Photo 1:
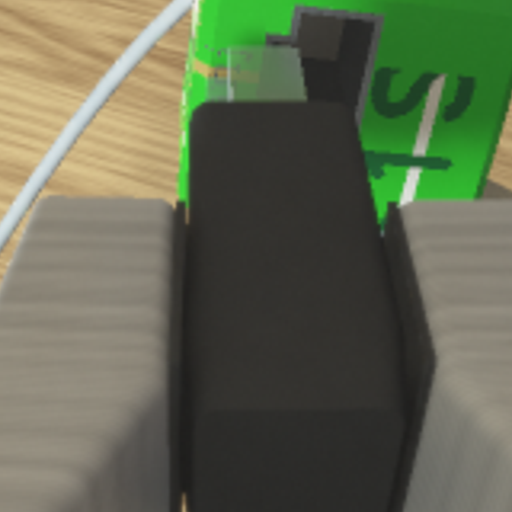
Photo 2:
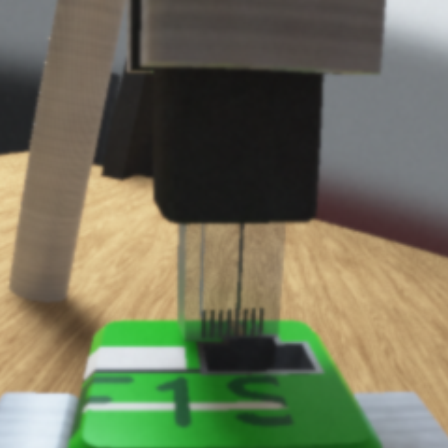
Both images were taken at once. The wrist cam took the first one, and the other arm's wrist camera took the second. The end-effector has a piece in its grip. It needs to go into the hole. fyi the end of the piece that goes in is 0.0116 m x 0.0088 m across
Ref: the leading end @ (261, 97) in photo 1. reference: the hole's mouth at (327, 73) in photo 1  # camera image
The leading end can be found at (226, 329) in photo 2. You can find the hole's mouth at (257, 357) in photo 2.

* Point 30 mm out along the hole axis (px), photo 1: (365, 265)
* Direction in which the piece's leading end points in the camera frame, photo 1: [0.01, -0.47, 0.88]
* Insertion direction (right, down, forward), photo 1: [0.01, -0.47, 0.88]
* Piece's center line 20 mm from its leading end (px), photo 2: (232, 169)
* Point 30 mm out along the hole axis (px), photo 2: (270, 92)
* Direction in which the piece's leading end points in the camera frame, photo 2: [-0.01, 0.94, 0.34]
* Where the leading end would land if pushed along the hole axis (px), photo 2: (226, 336)
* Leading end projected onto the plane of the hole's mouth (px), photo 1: (260, 93)
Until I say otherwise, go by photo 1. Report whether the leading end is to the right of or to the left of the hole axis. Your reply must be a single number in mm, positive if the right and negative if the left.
-6.8
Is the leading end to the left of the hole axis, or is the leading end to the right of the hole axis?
Left
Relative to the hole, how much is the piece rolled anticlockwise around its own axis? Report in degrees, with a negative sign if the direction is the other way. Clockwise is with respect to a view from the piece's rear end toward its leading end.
+6
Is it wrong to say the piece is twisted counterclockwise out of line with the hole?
No
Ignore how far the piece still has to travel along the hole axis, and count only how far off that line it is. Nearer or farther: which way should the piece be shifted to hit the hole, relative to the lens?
Nearer
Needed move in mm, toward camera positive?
1.2 mm
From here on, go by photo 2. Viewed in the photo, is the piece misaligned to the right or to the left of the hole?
Left
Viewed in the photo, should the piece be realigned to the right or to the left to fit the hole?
Right
